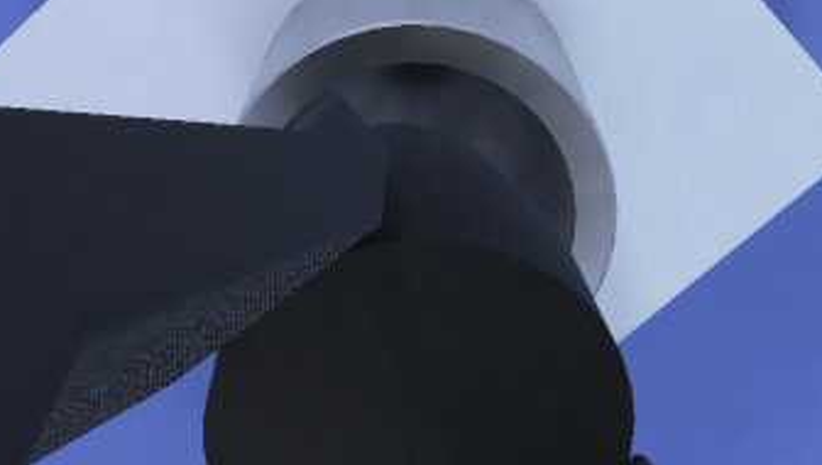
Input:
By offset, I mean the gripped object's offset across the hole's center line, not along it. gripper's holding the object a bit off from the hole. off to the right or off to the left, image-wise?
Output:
to the left
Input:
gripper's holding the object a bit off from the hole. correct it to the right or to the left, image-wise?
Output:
to the right
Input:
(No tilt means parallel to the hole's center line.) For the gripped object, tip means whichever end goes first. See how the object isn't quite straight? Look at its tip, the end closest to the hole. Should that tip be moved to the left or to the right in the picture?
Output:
Right
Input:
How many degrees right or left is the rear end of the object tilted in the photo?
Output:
4° right.
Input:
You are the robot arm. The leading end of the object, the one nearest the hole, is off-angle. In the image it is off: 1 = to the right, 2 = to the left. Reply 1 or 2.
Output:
2
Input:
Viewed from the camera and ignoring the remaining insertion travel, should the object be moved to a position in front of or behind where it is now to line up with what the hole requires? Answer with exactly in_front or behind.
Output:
in_front
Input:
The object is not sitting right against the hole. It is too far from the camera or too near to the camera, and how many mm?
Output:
Too far from the camera, by 1 mm.
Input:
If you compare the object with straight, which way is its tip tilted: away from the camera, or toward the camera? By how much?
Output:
Toward the camera, 6 degrees
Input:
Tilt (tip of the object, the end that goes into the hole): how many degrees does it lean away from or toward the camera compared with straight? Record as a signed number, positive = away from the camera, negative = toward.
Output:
-6°
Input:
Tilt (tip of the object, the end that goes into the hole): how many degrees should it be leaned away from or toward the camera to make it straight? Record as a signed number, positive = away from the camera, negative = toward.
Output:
6°
